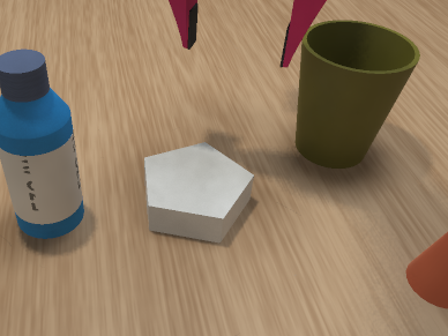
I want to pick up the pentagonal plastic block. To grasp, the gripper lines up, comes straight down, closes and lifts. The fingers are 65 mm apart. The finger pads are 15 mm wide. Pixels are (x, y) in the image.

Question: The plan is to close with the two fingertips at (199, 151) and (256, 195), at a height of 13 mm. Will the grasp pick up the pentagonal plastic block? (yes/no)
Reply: yes
